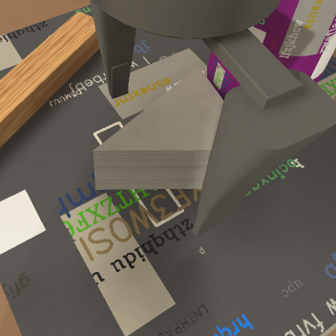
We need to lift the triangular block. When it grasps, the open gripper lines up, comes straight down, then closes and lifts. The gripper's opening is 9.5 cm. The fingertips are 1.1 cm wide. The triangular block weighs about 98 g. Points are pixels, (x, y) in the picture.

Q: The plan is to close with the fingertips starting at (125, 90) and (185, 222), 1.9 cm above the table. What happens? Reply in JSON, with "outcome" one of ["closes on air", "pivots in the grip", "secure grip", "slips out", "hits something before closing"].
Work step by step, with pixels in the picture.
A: Way in: clear.
The fingers overlap it by 2.2 cm from their tips.
Width at the pads: 3.3 cm
Once gripped, the pads press on it about 20° from head-on.
Weight: about 98 g
Center of mass: (180, 140), 1.8 cm horizontally from the middle of where it's gripped
The pads can hold that.
Answer: {"outcome": "secure grip"}
